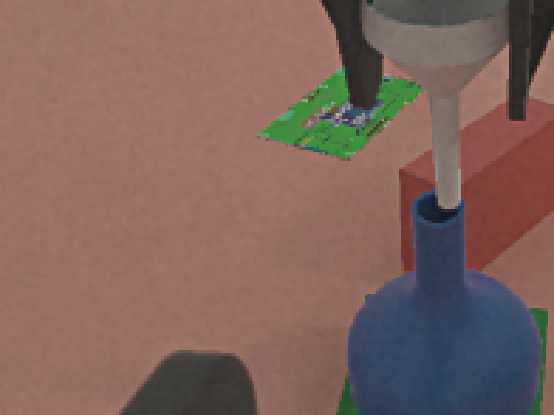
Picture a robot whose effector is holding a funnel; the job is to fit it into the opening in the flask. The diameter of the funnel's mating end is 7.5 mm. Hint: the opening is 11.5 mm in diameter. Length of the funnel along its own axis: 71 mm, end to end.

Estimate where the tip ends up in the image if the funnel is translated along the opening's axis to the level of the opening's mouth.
[449, 209]
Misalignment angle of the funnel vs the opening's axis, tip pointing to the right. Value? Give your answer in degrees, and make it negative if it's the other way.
+1
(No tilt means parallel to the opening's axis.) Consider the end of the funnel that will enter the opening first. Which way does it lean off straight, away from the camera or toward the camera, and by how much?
Away from the camera, 4°
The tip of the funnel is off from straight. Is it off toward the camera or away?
away
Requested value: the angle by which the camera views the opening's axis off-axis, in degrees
46
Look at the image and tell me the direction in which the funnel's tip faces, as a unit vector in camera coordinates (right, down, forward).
[0.00, 0.69, 0.73]
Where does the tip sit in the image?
[449, 200]
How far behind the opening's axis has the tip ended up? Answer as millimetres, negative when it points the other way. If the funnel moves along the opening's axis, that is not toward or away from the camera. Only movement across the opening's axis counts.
-0.8
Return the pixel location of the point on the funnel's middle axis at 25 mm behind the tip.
[445, 132]
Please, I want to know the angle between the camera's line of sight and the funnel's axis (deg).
42
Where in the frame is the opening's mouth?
[438, 207]
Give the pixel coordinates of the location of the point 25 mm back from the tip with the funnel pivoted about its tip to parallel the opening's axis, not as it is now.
[447, 127]
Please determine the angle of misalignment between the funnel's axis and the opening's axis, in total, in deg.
4
